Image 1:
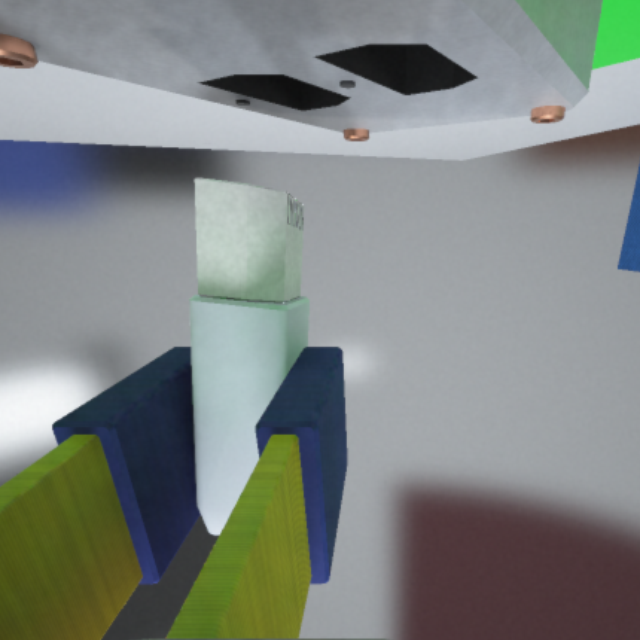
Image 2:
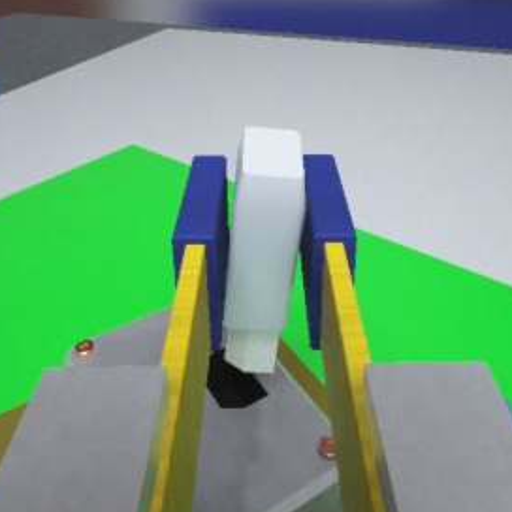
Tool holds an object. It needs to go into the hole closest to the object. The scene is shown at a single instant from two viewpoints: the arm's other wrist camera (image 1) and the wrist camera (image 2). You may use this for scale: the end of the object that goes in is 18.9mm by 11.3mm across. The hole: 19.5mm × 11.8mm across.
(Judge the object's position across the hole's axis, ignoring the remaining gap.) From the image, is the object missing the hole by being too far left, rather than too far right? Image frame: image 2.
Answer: No

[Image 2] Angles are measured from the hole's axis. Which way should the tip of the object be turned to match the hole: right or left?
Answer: Right

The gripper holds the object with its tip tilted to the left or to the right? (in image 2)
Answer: The tip is tilted to the left.

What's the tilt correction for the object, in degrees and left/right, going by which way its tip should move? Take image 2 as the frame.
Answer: 6° right

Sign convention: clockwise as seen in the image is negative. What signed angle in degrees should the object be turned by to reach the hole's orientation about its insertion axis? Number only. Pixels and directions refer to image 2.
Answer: 32

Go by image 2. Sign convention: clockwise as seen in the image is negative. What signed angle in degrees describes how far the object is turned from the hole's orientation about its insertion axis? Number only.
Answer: -32

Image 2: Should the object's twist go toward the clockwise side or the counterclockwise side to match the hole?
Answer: counterclockwise

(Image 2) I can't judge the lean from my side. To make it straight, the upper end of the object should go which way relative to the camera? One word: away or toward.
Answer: away

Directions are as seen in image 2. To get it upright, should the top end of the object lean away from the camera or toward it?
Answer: away

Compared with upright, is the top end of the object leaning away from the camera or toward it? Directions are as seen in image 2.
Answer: toward
